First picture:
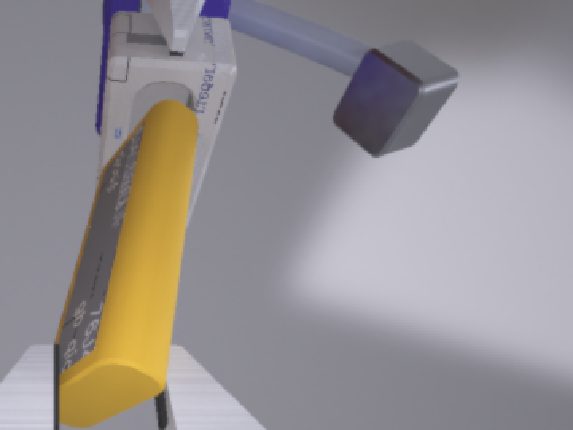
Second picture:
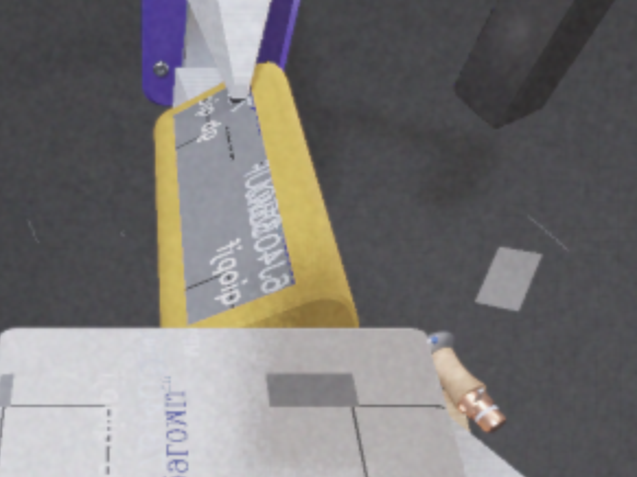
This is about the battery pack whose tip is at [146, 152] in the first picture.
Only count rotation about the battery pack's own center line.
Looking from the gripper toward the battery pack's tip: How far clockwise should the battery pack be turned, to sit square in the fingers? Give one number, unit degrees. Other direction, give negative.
-29

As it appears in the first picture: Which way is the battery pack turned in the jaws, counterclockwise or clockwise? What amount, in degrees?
Clockwise, 29°
